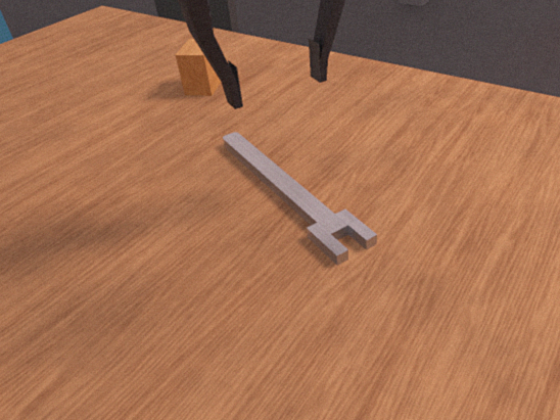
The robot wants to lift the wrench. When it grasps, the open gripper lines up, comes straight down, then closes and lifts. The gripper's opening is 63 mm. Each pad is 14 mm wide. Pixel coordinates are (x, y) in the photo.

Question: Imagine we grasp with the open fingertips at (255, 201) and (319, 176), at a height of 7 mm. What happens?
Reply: It's held firmly, and lifts cleanly.
